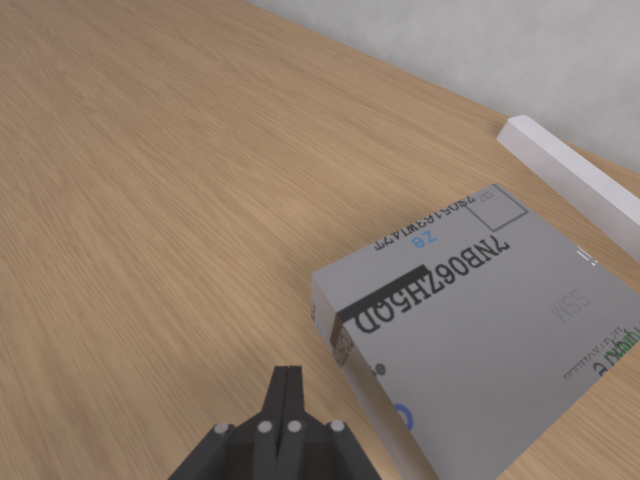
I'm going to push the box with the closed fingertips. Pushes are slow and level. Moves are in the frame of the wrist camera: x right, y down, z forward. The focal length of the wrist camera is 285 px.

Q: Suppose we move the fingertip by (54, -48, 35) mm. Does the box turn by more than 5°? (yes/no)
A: yes

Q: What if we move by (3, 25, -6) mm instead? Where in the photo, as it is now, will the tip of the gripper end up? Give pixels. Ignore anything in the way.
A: (293, 441)

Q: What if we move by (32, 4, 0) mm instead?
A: (354, 390)

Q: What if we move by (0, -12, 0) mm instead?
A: (288, 358)

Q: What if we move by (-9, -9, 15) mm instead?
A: (274, 352)

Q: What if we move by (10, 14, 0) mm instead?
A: (308, 412)

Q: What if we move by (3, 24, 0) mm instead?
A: (293, 432)

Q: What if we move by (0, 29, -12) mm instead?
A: (285, 460)

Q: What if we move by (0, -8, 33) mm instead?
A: (294, 341)
